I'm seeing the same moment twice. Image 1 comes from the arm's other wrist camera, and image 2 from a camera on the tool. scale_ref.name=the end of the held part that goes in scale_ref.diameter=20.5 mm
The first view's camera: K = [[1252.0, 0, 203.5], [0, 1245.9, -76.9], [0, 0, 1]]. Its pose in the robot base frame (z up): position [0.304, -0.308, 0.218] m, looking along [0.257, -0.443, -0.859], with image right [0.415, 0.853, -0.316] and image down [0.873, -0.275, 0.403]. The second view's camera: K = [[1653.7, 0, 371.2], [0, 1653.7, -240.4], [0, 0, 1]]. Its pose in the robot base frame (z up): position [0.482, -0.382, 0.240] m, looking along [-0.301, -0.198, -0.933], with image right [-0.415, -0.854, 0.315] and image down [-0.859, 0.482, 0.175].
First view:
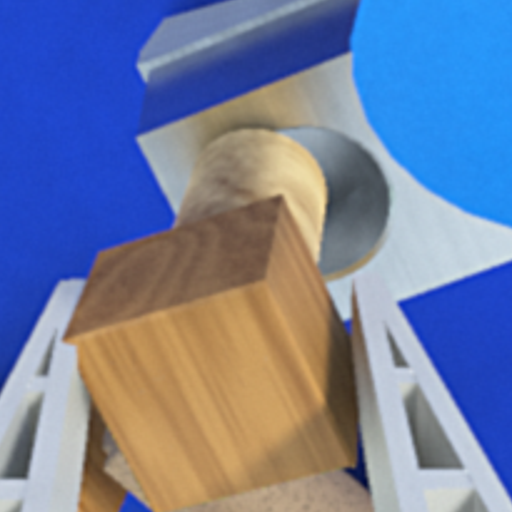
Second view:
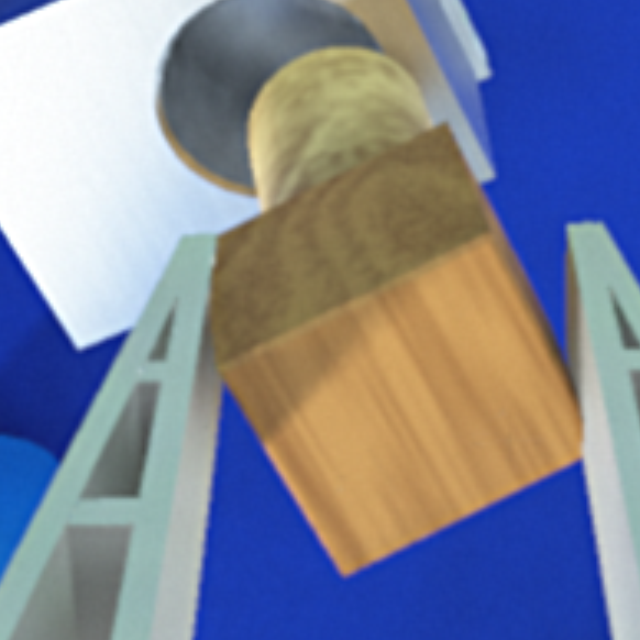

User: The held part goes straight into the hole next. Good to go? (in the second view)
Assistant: Not yet. Tilt the held part's tail end 7° to the left, pivoting on its tip. Shift the held part 7.4 mm to the left and 3.4 mm toward the viewer. Then push it straight in.
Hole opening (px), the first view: (305, 207)
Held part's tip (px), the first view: (257, 190)
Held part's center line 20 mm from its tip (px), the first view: (240, 264)
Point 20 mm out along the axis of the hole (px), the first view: (312, 282)
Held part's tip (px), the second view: (338, 128)
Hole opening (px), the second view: (273, 95)
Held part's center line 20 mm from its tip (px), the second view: (365, 227)
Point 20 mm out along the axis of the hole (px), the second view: (268, 194)
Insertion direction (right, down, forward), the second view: [-0.04, -0.32, 0.95]
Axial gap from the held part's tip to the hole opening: 1.4 mm
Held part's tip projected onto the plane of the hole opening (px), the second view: (337, 121)
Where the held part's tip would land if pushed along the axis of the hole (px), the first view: (257, 185)
